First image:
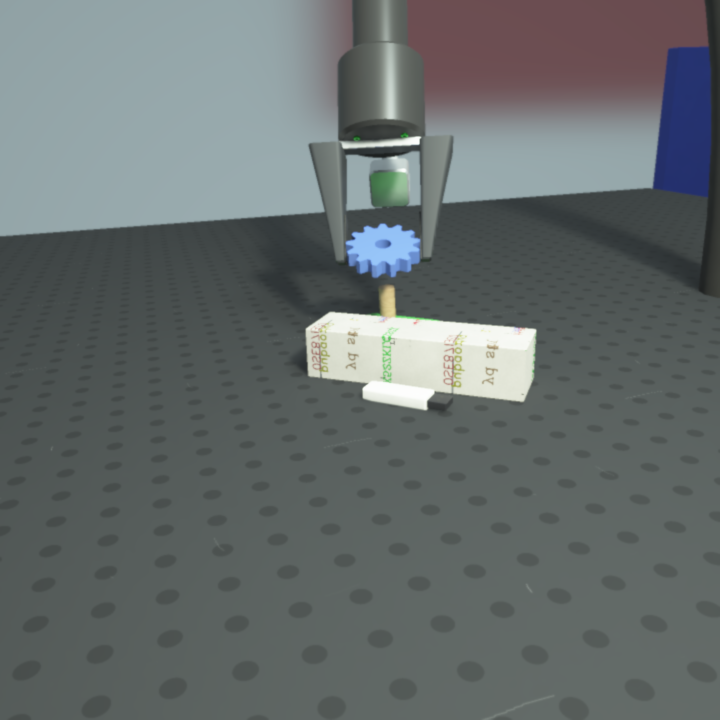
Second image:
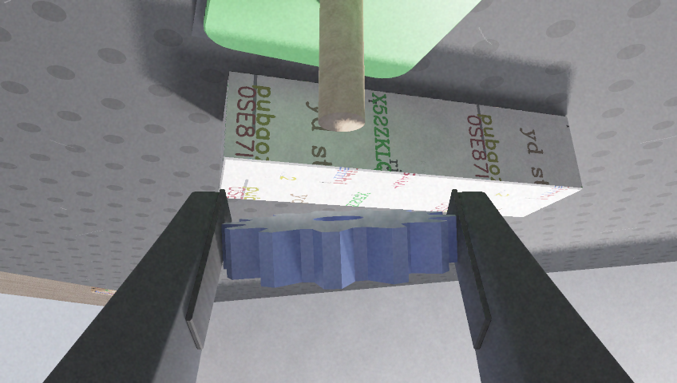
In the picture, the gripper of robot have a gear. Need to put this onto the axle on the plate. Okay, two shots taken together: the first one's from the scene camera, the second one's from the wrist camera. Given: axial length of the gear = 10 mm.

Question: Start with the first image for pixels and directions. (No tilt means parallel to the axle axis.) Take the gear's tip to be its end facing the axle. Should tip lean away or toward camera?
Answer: toward
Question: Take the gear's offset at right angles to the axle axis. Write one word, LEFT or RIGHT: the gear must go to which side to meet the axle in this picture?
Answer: RIGHT
